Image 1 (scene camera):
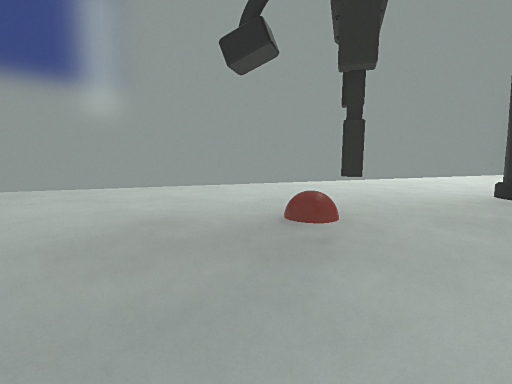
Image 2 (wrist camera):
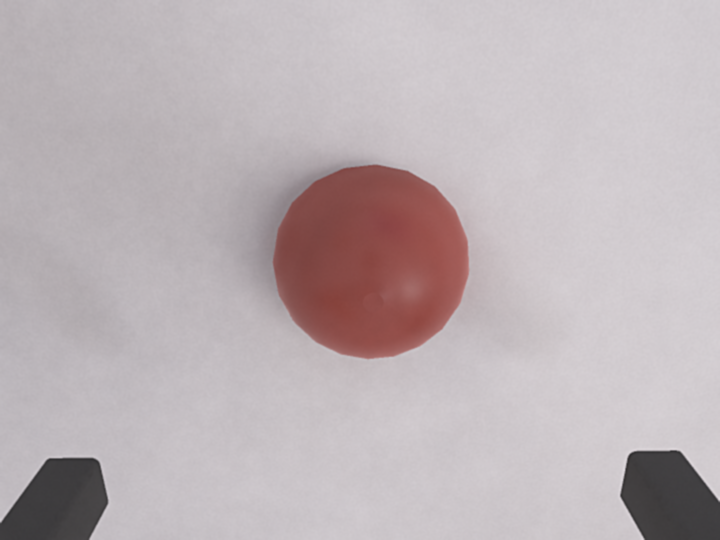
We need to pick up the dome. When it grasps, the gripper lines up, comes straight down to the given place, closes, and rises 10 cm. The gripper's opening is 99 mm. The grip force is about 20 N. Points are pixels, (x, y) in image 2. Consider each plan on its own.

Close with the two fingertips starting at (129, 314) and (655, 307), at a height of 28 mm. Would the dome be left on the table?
Yes

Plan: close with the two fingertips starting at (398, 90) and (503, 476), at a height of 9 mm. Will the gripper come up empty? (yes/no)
yes
